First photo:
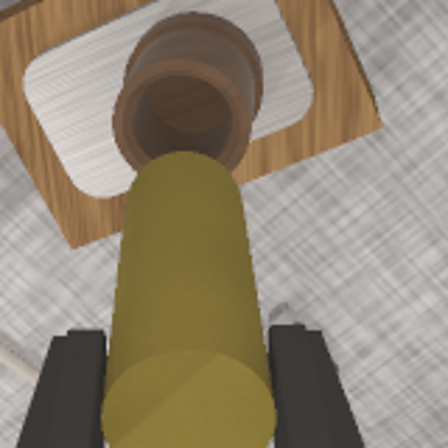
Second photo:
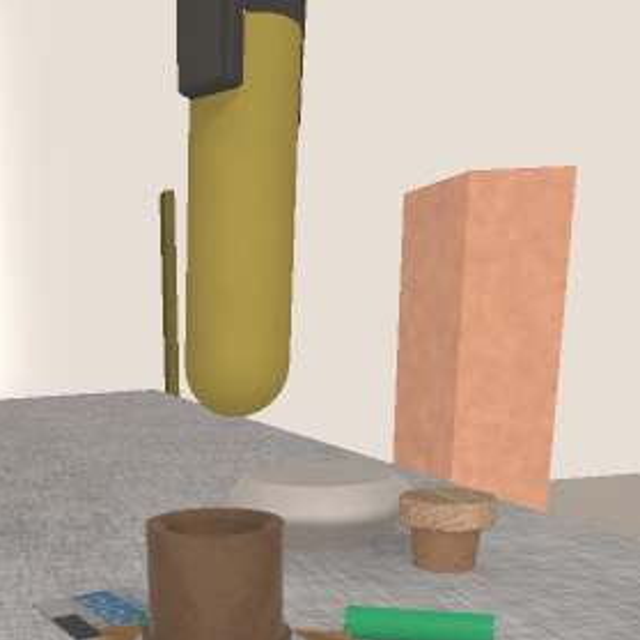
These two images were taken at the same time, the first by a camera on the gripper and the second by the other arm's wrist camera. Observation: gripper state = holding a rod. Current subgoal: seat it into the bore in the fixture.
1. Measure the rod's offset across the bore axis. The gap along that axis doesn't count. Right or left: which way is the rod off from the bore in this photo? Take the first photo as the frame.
It's off to the right.
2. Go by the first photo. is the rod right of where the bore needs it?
yes
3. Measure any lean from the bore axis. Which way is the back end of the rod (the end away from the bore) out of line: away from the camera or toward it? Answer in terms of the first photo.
Toward it
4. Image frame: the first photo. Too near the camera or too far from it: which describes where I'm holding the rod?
Too far from it.
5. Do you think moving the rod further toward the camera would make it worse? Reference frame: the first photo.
No
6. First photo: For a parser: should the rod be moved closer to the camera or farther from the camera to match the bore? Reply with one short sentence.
It should be moved closer to the camera.
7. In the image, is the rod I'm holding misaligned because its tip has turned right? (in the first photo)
No
